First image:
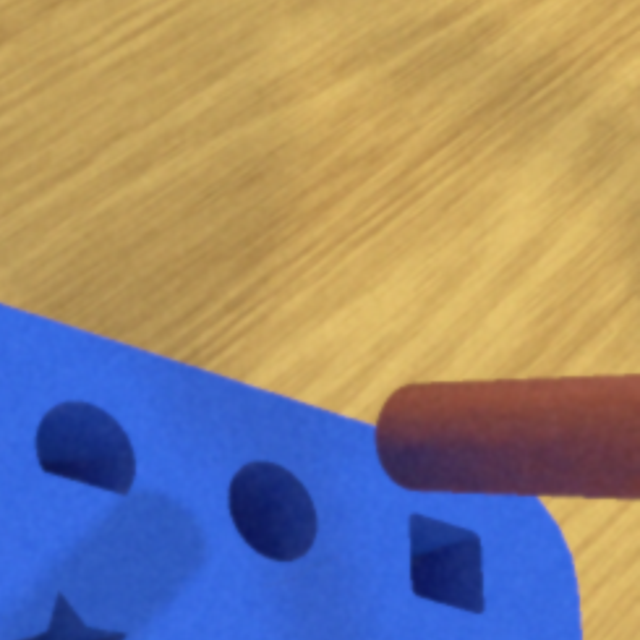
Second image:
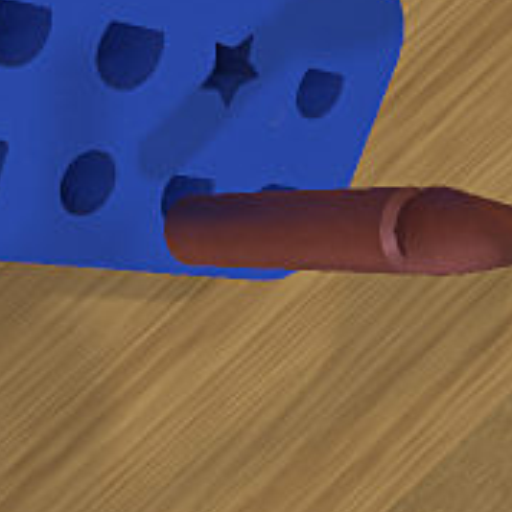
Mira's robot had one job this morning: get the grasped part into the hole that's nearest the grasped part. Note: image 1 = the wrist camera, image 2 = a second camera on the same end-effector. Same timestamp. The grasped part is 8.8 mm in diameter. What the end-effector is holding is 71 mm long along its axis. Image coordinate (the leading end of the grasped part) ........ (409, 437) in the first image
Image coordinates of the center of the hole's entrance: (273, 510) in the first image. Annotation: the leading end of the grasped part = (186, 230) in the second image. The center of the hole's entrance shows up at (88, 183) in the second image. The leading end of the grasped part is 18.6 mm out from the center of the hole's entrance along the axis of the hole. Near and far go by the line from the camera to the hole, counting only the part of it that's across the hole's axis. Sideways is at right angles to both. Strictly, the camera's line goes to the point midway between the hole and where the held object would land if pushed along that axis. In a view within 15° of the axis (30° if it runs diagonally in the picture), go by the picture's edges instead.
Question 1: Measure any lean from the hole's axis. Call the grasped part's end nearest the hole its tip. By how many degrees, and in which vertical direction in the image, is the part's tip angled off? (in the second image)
18° down
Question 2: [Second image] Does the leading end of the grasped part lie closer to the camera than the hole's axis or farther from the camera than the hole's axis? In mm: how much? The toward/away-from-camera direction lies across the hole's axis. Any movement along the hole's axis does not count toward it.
farther, 0.4 mm
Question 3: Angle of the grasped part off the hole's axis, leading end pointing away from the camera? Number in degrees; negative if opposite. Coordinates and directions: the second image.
11
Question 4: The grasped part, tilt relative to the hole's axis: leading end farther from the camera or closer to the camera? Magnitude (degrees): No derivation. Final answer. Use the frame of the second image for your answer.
farther, 11 degrees
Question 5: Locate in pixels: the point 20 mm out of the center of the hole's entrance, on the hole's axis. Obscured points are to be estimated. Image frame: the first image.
(425, 430)
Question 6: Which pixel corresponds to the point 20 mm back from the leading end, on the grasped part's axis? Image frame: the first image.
(615, 437)
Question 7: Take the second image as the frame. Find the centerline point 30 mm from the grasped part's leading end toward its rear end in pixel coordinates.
(401, 230)
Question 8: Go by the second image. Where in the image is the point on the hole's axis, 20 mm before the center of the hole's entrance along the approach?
(192, 234)
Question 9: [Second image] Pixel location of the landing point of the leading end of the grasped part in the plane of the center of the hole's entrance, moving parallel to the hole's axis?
(90, 182)
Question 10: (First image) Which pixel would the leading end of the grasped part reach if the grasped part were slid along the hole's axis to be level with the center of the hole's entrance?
(269, 511)
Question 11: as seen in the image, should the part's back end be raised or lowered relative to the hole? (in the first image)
it should be raised.
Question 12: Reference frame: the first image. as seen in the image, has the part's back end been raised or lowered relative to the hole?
it's been lowered.
